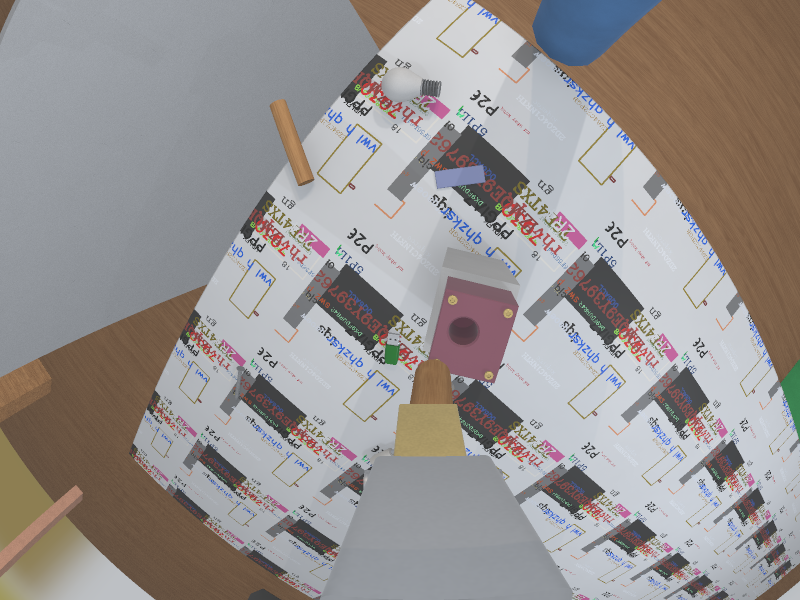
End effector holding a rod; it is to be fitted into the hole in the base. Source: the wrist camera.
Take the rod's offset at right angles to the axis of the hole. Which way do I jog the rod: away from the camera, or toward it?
toward
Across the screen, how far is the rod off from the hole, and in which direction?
14.6 mm to the left
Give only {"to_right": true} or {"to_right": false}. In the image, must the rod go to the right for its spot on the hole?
{"to_right": true}
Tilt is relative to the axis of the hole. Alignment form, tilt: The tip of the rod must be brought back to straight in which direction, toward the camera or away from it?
The tip must be brought back 5° toward the camera.
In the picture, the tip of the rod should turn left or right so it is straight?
right
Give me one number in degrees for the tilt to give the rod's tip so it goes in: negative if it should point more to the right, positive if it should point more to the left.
-3°
